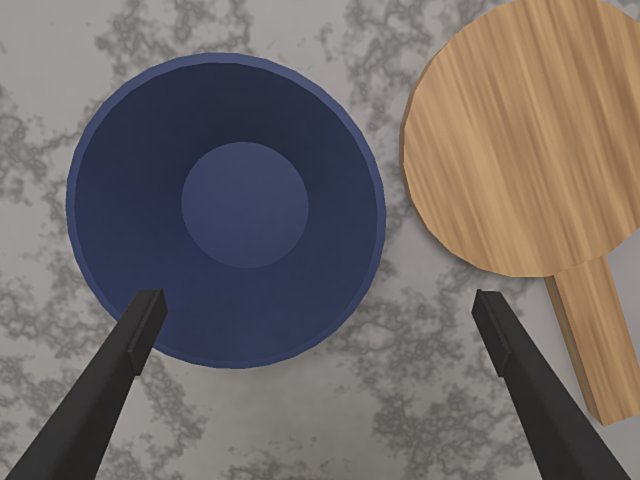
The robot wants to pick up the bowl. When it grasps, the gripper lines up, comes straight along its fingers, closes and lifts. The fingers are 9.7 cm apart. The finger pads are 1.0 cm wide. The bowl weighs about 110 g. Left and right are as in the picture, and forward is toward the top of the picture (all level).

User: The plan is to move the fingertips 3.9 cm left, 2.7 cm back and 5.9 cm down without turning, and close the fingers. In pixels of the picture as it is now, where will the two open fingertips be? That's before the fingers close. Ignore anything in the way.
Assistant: (128, 311) and (340, 312)

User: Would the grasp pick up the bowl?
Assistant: No.

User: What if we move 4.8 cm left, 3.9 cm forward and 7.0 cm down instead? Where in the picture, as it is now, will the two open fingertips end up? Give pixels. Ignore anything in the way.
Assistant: (106, 163) and (321, 164)

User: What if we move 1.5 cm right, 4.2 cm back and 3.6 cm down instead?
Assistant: (238, 366) and (472, 367)

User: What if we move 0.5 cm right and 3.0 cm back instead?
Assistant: (186, 386) and (481, 387)

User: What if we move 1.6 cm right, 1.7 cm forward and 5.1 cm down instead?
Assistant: (241, 219) and (472, 220)

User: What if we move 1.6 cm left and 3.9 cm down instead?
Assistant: (158, 265) and (400, 266)

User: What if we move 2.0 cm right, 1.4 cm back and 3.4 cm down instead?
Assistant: (247, 302) and (493, 303)
